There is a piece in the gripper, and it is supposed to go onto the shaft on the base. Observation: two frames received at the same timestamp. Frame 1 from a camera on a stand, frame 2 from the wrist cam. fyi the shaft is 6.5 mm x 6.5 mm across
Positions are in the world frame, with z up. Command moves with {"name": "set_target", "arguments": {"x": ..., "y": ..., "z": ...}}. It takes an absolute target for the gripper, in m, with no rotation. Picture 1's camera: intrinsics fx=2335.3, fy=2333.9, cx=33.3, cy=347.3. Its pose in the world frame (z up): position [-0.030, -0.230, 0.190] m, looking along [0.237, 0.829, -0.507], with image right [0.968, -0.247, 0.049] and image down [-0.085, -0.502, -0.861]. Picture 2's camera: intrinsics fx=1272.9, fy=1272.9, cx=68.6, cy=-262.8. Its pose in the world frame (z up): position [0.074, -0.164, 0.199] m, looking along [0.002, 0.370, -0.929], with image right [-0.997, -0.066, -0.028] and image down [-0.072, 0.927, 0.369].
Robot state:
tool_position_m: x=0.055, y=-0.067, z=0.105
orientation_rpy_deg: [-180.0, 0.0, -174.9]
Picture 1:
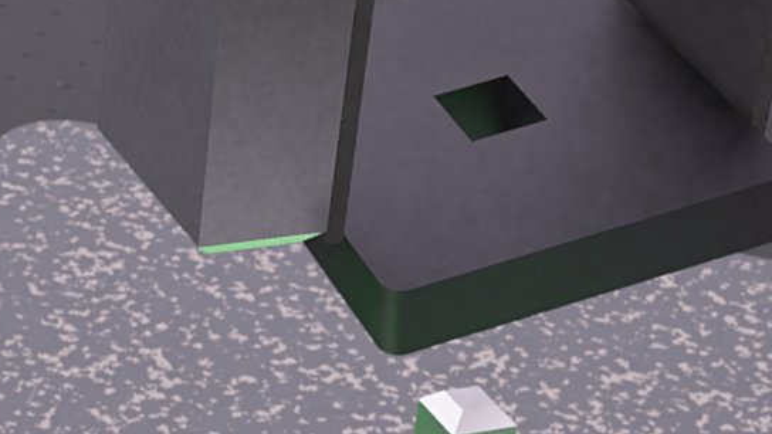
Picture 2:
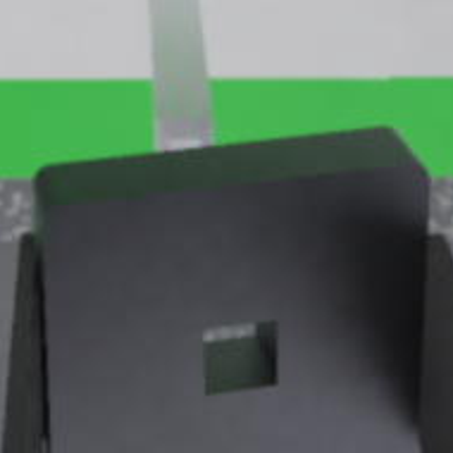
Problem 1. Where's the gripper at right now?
x=0.055, y=-0.067, z=0.105
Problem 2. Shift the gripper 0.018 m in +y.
{"name": "set_target", "arguments": {"x": 0.055, "y": -0.049, "z": 0.105}}
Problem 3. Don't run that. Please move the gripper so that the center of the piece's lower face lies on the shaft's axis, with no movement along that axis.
{"name": "set_target", "arguments": {"x": 0.057, "y": -0.067, "z": 0.105}}
